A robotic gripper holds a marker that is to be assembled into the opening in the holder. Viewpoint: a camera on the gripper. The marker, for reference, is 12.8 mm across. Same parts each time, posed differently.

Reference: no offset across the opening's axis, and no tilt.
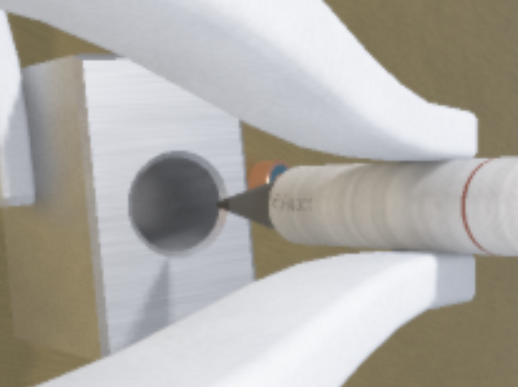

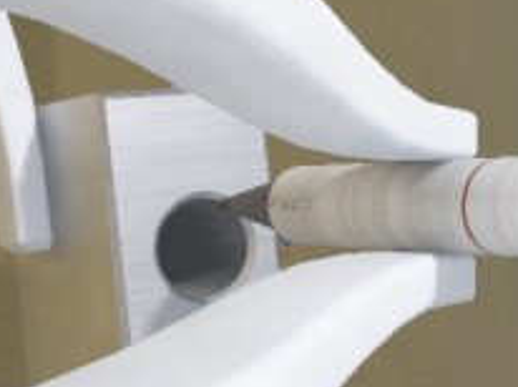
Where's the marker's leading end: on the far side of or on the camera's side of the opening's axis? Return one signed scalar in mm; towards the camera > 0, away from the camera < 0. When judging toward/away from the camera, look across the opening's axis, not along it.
-0.1
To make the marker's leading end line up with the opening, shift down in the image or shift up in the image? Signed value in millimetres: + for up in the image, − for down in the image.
-7.9
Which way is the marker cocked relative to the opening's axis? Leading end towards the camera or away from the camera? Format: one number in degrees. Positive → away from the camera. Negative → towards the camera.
1
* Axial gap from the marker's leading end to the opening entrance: 4.6 mm

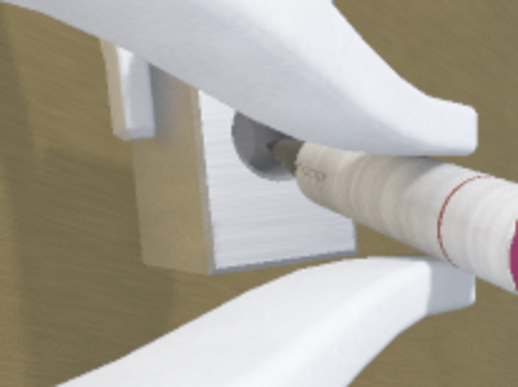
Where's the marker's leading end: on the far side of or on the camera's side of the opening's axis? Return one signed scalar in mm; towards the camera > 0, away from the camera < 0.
11.2
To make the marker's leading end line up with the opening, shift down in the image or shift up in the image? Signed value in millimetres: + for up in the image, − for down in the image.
2.4
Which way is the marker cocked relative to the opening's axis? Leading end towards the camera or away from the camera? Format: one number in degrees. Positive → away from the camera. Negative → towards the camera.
2
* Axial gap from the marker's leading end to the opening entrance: 22.9 mm
